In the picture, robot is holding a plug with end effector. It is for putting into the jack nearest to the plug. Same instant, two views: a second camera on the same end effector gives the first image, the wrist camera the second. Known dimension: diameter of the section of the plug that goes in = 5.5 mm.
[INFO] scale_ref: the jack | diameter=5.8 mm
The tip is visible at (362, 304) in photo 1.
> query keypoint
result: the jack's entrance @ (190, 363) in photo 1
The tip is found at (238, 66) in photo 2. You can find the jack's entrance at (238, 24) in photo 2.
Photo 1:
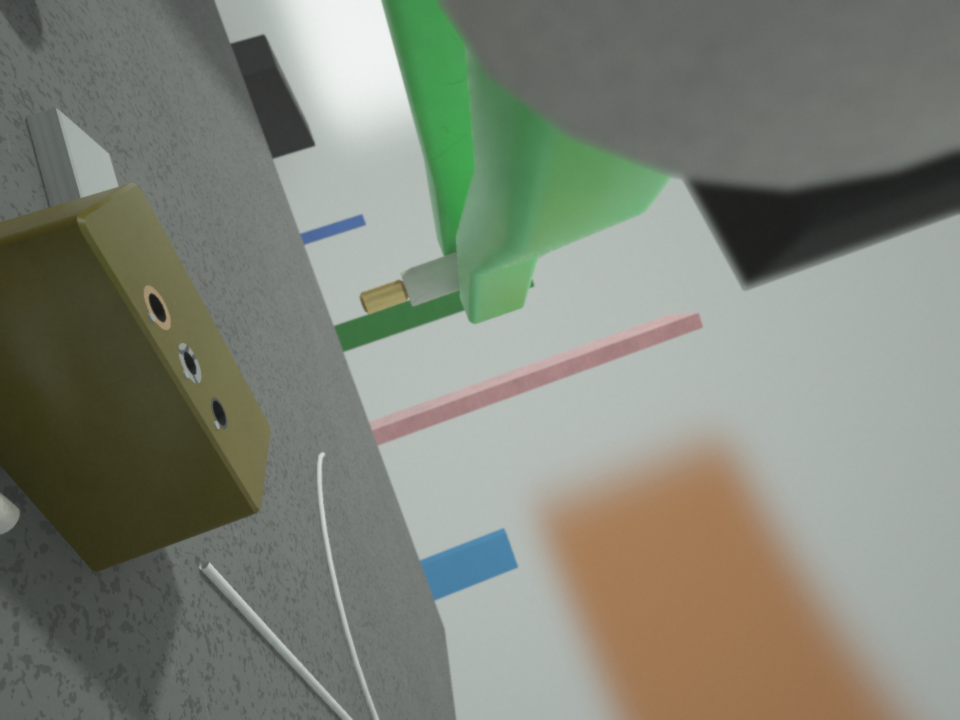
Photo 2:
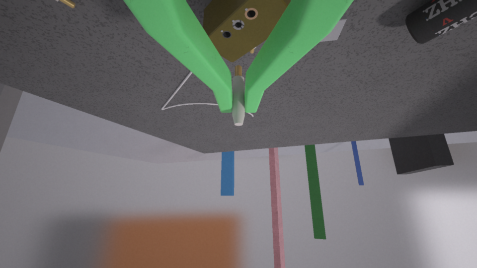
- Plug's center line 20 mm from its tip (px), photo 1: (441, 276)
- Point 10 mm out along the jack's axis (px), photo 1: (232, 349)
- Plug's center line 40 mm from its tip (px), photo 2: (238, 114)
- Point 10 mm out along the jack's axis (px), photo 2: (238, 34)
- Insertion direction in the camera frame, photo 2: [0.00, -0.96, 0.29]
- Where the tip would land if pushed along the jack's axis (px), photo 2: (238, 24)
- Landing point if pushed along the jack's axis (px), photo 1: (188, 362)

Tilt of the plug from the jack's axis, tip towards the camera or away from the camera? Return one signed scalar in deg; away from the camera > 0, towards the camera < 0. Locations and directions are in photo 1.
1

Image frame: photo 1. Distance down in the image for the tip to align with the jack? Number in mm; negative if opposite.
0.3
